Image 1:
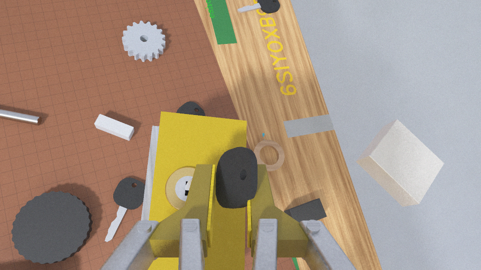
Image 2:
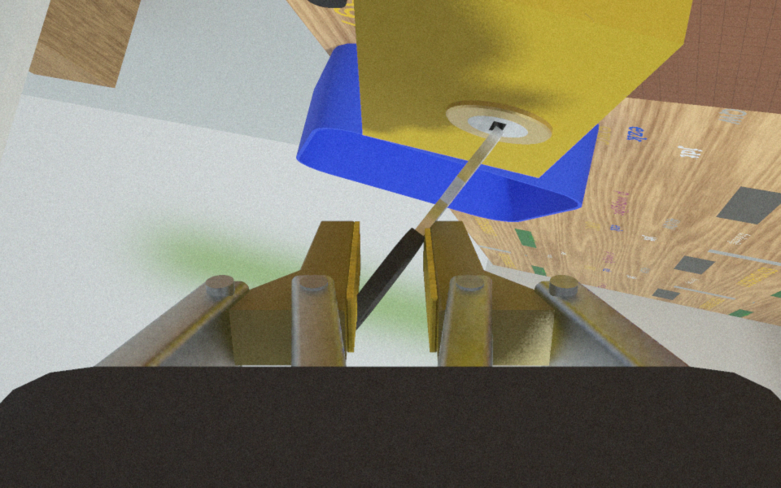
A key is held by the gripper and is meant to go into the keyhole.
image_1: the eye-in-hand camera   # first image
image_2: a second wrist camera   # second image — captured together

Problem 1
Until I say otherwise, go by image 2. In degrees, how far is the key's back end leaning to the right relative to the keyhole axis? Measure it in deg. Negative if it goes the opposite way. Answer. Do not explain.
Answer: -24
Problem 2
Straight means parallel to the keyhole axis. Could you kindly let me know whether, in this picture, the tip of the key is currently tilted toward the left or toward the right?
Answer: The tip is tilted toward the right.
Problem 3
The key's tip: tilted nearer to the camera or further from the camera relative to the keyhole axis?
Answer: further
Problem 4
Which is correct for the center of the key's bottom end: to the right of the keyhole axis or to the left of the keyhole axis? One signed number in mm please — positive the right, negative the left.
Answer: 1
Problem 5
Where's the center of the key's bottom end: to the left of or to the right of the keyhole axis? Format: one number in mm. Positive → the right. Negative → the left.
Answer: 1
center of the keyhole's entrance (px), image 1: [188, 188]
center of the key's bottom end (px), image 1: [187, 188]
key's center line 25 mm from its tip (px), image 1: [215, 181]
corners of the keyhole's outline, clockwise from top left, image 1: [185, 181], [191, 181], [190, 196], [184, 195]
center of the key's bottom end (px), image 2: [499, 130]
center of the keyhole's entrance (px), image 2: [497, 126]
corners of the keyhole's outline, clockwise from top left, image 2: [493, 120], [506, 123], [501, 132], [488, 129]
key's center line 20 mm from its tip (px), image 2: [440, 207]
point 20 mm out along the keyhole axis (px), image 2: [475, 221]
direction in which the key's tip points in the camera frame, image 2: [0.61, -0.78, 0.12]
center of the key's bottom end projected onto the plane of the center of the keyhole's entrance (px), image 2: [500, 127]
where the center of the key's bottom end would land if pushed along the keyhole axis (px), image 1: [186, 188]
